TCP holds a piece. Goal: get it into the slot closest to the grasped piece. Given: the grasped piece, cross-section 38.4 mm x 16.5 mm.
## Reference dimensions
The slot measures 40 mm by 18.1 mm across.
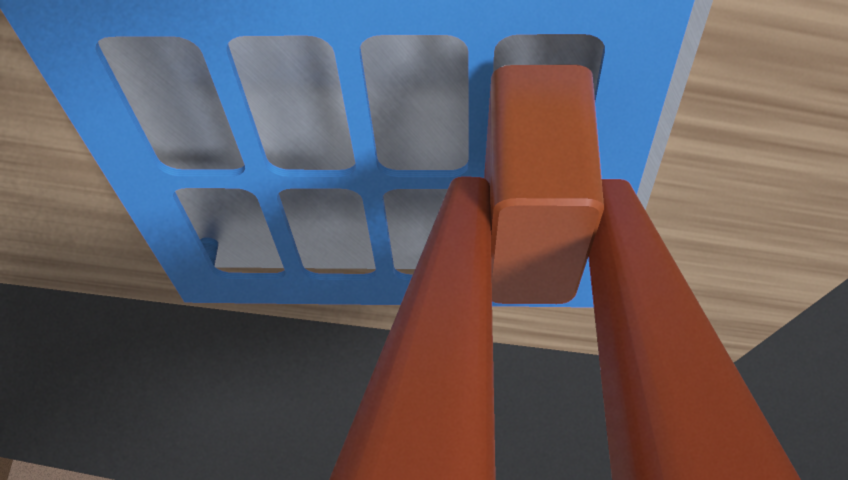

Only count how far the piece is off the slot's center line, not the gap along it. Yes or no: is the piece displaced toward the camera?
No
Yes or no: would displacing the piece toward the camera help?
Yes
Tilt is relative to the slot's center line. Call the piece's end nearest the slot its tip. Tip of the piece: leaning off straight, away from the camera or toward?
Toward
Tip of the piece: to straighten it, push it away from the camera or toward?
Away
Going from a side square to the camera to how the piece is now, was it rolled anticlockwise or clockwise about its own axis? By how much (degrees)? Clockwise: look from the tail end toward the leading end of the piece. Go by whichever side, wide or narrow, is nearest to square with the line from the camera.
clockwise, 6 degrees
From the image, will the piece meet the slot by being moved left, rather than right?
No
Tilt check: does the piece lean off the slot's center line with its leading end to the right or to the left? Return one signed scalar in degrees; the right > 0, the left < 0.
0
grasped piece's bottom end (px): (533, 129)
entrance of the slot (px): (542, 113)
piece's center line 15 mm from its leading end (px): (536, 201)
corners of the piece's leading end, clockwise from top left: (496, 64), (589, 64), (562, 182), (487, 182)
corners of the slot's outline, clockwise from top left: (494, 34), (608, 33), (580, 177), (489, 177)
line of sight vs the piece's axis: 56 degrees
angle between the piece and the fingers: 15 degrees
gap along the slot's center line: 2.4 mm
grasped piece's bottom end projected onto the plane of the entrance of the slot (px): (532, 119)
